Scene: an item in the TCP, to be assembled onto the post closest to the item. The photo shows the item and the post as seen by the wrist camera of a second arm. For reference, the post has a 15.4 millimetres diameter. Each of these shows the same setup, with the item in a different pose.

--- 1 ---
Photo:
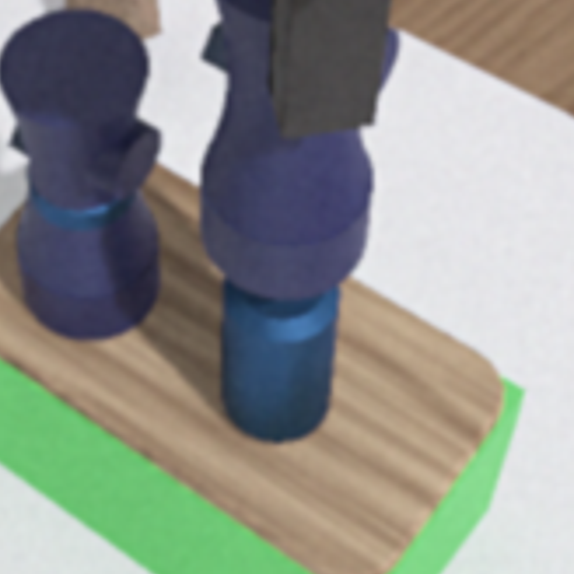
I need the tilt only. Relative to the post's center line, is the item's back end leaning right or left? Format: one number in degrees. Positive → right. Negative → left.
0

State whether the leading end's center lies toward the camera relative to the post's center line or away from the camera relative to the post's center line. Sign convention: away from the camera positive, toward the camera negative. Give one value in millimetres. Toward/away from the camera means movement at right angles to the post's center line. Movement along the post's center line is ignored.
0.0

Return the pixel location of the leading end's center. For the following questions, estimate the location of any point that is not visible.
(283, 229)

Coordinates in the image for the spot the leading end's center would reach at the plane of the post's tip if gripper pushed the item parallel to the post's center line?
(281, 282)

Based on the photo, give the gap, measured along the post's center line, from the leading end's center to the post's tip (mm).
12.0 mm

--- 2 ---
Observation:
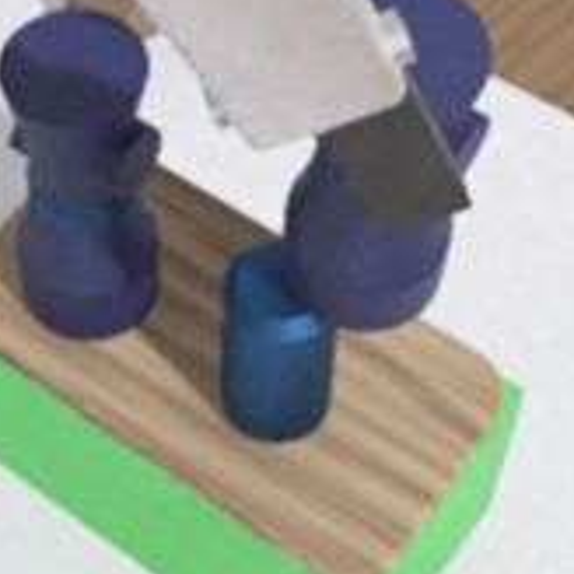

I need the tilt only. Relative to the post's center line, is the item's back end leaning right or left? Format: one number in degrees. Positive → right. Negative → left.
1

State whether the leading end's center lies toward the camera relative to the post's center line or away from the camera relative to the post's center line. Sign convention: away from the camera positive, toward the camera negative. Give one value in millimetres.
3.9

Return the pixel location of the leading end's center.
(361, 258)

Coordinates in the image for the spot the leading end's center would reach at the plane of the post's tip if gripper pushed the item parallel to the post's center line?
(361, 265)

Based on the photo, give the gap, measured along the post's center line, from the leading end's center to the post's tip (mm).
1.5 mm

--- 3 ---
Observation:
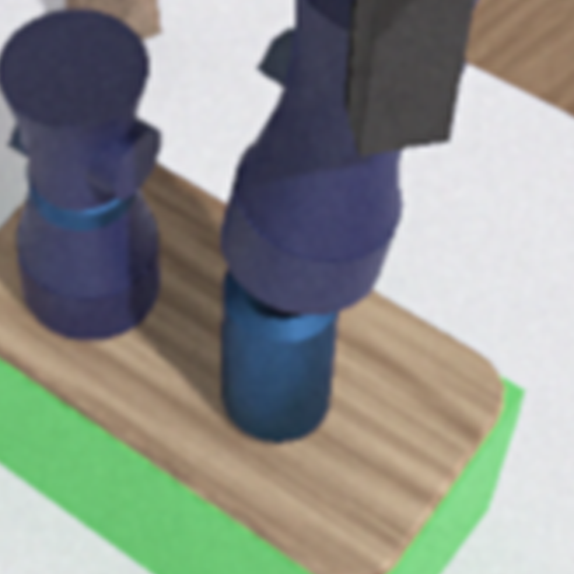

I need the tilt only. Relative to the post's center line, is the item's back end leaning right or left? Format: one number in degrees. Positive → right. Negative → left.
8

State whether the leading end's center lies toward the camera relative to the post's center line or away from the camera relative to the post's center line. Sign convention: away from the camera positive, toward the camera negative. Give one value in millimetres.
0.5

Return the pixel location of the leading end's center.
(301, 246)

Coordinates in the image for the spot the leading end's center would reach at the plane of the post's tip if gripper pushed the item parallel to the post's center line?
(299, 280)

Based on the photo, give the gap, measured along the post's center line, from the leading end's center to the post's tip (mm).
7.7 mm
